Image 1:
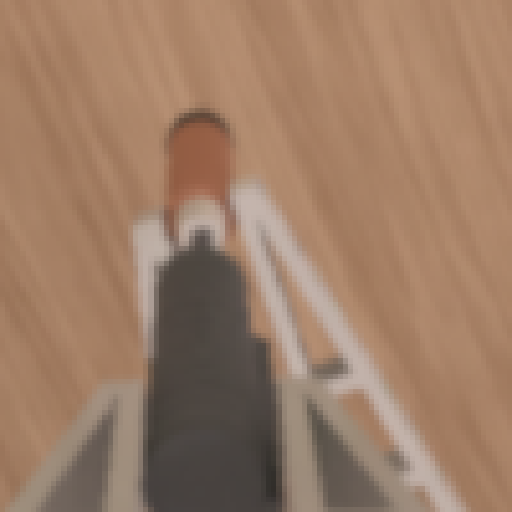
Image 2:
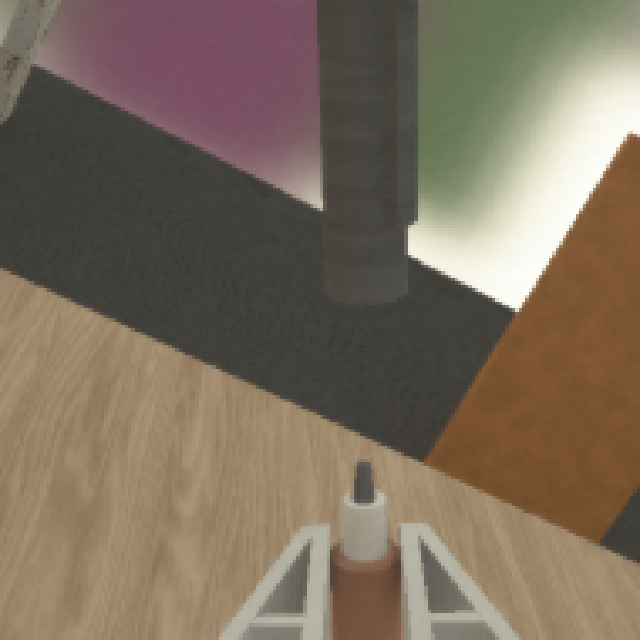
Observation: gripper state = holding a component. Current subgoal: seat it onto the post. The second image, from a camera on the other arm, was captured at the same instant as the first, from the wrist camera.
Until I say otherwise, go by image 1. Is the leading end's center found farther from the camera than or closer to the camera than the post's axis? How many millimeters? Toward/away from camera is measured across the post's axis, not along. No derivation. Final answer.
closer, 3.2 mm

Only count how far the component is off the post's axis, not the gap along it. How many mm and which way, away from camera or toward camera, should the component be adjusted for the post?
3.2 mm away from the camera.
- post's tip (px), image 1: (201, 251)
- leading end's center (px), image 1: (201, 288)
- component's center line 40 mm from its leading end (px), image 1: (203, 440)
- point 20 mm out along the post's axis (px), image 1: (202, 307)
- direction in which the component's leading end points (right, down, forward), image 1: [-0.01, -0.26, 0.97]
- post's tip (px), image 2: (363, 464)
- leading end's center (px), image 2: (366, 292)
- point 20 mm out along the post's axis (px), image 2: (360, 321)
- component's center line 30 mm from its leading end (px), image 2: (362, 48)
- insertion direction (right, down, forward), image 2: [0.03, 0.93, 0.37]
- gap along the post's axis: 22.7 mm
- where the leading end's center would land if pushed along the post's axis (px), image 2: (369, 453)
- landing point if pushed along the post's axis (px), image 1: (200, 226)
